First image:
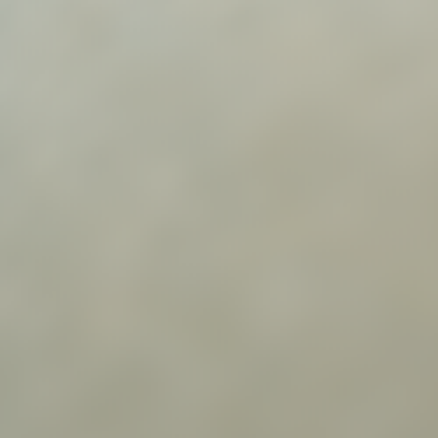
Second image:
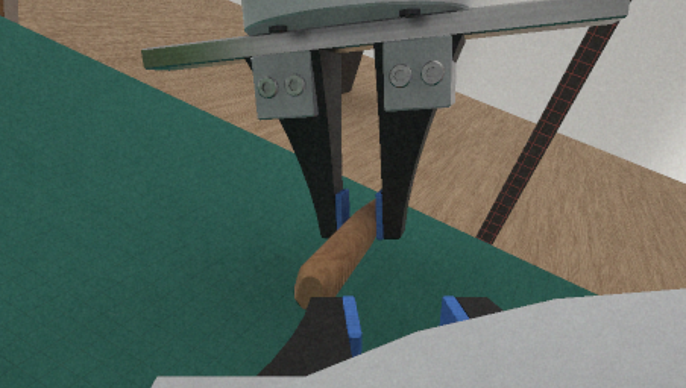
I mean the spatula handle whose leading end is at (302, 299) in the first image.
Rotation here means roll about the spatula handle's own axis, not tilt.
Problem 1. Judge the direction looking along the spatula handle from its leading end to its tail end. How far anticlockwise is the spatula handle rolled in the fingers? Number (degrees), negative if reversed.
-20
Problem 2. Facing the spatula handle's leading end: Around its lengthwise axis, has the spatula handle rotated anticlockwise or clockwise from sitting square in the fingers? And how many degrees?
Clockwise, 20°
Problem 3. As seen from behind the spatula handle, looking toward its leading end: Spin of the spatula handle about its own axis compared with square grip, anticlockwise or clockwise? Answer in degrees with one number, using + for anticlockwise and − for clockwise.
+20
